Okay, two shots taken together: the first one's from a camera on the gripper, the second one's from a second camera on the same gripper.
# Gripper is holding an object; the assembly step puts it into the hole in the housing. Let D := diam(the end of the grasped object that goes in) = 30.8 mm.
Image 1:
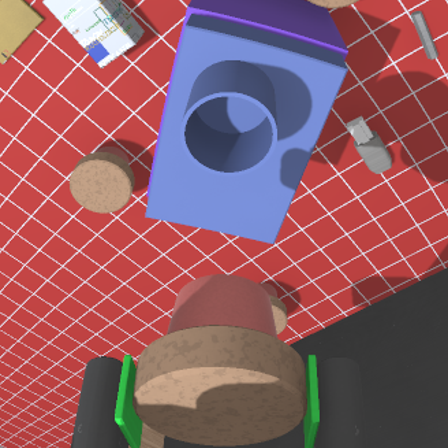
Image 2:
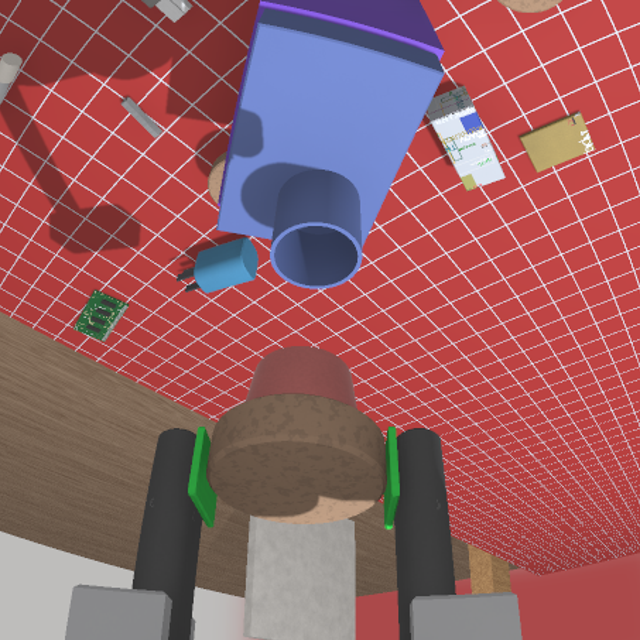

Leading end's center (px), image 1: [223, 305]
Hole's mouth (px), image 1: [228, 135]
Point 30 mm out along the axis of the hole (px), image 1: [223, 179]
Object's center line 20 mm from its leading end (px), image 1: [221, 367]
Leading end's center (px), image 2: [303, 379]
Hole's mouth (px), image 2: [315, 257]
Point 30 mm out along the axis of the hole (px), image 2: [313, 317]
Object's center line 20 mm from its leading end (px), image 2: [298, 440]
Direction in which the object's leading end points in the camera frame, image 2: [0.01, -0.83, 0.55]
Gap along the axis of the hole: 67.5 mm
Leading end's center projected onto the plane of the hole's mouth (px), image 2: [311, 222]
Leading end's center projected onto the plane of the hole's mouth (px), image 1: [232, 176]
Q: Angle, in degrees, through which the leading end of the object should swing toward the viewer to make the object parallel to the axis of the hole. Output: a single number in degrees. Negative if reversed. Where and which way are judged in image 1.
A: -6
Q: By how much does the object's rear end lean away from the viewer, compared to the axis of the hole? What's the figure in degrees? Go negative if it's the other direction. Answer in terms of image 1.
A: 6
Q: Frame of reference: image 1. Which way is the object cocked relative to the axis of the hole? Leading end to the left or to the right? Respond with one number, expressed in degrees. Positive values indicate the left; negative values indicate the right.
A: 1
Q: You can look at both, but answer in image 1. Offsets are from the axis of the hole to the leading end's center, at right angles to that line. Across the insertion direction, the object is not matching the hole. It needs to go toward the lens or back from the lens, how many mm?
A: Toward the lens, 17.1 mm.
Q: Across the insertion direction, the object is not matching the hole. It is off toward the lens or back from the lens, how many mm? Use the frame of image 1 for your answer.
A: Back from the lens, 17.1 mm.
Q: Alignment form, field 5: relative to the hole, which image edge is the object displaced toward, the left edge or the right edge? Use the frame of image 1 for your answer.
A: Right edge
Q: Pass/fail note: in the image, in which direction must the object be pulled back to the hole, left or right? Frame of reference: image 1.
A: Left
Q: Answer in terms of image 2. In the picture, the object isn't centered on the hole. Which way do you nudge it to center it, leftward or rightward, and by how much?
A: Rightward, 2.2 mm
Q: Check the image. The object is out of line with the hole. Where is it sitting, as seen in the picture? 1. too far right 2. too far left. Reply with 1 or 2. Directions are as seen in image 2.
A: 2
